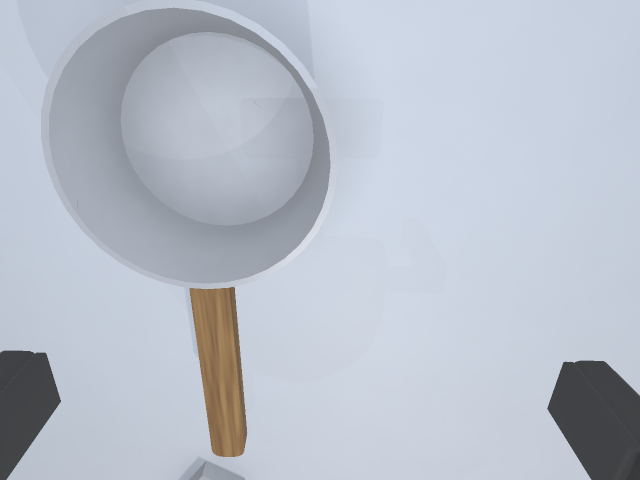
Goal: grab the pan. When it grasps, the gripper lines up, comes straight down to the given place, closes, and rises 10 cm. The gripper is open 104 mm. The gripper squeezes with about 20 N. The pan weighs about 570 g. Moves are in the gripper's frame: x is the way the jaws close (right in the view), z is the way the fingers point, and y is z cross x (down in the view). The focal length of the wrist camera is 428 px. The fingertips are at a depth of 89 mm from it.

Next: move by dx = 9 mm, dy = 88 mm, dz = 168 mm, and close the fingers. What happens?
A finger hits the pan on the way in.

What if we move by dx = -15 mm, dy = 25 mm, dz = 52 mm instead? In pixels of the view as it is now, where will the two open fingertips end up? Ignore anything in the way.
[112, 323] and [417, 329]

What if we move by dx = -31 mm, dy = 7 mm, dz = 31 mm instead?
[9, 313] and [383, 321]
